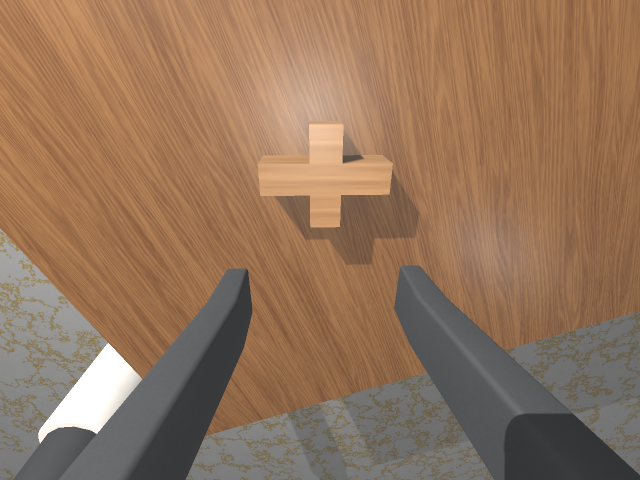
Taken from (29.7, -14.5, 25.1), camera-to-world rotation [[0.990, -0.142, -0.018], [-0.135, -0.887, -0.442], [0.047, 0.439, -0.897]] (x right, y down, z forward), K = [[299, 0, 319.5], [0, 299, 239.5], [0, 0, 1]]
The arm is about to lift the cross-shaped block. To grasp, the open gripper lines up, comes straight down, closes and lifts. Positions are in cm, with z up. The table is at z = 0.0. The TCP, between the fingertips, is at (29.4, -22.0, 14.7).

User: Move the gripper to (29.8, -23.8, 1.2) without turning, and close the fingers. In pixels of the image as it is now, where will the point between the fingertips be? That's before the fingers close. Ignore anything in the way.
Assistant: (322, 213)

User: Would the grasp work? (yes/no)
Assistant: yes

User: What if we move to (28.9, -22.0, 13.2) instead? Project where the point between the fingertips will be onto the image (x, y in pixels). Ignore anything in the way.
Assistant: (312, 272)

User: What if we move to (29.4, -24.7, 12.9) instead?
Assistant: (328, 311)

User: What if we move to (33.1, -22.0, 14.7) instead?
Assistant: (411, 277)

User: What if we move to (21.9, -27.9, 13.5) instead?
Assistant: (201, 382)

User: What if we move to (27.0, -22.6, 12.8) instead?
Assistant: (275, 283)

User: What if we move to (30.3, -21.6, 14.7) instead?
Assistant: (346, 278)

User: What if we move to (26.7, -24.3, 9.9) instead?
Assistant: (281, 279)

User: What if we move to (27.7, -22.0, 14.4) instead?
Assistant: (286, 290)
